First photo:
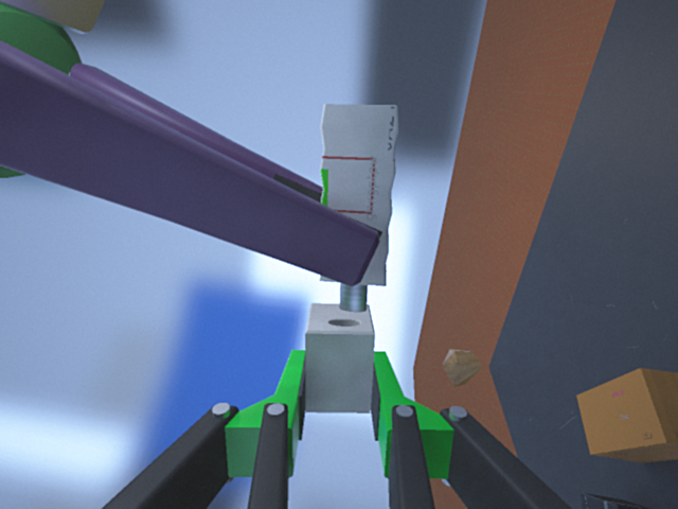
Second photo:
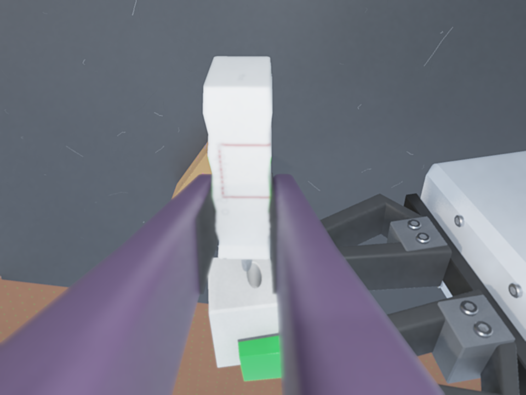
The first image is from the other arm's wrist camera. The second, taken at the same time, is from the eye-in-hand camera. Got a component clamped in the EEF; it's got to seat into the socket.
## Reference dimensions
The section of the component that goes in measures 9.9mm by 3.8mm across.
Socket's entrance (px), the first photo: (344, 322)
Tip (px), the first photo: (352, 309)
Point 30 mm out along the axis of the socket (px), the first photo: (347, 239)
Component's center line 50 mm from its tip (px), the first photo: (359, 162)
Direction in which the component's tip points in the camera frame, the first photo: [-0.03, 0.95, 0.33]
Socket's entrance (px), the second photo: (254, 274)
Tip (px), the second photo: (246, 261)
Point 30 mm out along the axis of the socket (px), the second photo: (252, 207)
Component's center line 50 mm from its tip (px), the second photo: (241, 129)
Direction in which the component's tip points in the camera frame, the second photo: [0.00, 0.79, 0.62]
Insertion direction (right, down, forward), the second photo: [0.01, 0.78, 0.62]
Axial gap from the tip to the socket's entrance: 4.0 mm
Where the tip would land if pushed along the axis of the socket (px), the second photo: (247, 268)
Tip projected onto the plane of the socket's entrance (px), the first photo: (352, 319)

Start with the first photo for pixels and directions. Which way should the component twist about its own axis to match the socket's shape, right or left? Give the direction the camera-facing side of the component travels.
Right

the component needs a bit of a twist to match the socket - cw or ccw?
ccw

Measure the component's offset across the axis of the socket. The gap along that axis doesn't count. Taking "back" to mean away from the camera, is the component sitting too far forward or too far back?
too far back

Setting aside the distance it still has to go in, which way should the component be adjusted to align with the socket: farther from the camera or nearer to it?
Nearer

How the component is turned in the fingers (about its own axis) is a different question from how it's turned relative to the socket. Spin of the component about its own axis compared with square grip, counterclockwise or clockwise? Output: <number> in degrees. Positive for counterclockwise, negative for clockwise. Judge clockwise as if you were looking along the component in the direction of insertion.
-1

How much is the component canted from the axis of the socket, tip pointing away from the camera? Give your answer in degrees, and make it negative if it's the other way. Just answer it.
0

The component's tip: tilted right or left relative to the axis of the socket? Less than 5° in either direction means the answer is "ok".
ok

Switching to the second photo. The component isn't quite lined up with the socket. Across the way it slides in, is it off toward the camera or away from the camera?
away

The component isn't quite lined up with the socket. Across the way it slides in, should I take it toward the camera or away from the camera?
toward
